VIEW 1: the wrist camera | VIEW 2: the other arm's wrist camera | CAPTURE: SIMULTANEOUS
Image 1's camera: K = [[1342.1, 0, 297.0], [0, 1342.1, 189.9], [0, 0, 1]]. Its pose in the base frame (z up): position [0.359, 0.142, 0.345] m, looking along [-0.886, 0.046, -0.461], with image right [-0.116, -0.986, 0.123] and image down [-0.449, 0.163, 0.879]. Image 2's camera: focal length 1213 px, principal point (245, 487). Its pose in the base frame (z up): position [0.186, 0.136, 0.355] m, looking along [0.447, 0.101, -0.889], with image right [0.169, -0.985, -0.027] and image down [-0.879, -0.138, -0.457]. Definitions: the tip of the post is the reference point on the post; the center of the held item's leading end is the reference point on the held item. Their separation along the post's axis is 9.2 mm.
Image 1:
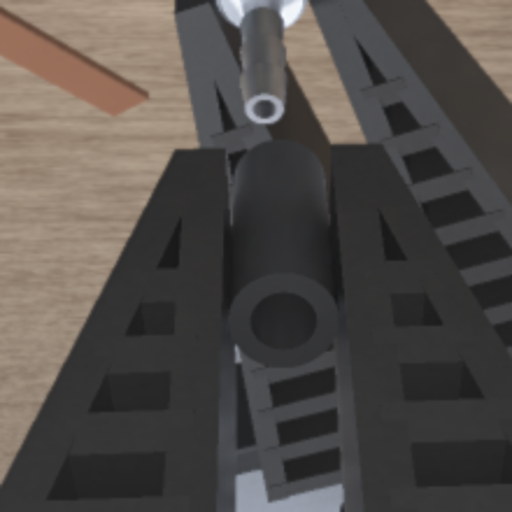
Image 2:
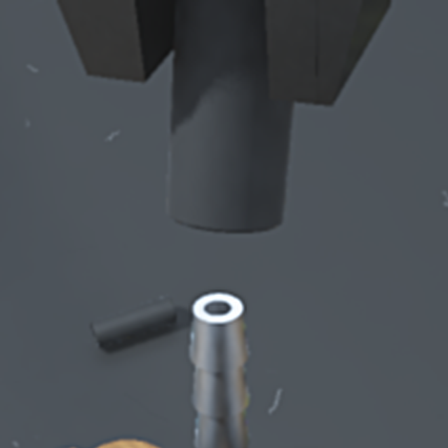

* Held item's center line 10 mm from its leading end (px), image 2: (234, 79)
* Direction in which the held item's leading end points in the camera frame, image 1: [-0.02, -0.44, 0.90]
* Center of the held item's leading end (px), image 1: (279, 179)
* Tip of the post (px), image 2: (217, 308)
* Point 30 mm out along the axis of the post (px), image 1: (269, 333)
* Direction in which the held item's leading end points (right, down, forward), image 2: [-0.07, 0.89, 0.45]
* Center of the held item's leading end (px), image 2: (224, 218)
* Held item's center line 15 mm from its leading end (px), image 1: (281, 253)
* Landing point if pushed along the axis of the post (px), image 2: (227, 319)

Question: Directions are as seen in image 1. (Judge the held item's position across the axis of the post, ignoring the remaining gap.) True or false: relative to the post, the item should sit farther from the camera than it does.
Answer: False

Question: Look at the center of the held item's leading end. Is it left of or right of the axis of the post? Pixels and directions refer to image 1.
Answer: Right

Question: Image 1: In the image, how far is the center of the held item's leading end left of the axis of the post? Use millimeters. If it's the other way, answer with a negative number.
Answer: -1.3

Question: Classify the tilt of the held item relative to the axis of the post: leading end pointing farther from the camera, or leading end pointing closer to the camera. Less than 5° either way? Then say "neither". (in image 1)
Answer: Farther

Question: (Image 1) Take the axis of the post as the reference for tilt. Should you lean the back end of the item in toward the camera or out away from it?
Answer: away
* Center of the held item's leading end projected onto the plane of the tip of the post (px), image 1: (277, 119)
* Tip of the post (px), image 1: (264, 109)

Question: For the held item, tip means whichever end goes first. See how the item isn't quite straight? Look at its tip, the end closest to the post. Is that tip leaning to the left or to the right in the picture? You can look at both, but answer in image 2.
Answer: Left
